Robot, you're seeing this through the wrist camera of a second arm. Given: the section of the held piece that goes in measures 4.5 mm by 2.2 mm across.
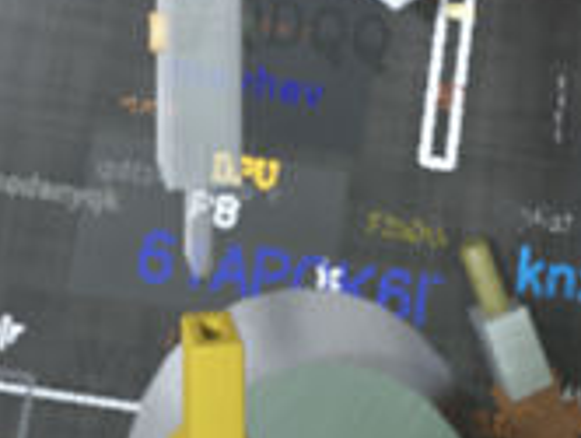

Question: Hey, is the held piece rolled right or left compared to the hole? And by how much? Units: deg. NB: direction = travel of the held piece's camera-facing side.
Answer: Can't tell exactly from this view: probably between 12° left and 26° right. A closer look or another angle would help.
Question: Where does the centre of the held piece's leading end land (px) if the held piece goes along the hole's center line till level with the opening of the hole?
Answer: (199, 327)
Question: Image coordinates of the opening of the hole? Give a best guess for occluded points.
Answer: (212, 328)
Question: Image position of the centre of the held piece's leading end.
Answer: (198, 271)
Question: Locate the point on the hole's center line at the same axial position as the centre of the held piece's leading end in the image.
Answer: (211, 272)
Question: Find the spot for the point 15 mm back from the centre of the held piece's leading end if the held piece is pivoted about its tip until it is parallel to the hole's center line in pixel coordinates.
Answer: (198, 124)
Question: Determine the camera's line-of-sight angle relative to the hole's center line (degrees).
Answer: 64
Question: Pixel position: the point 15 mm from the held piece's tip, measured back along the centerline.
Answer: (198, 124)
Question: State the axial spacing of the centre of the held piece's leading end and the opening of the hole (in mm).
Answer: 5.7
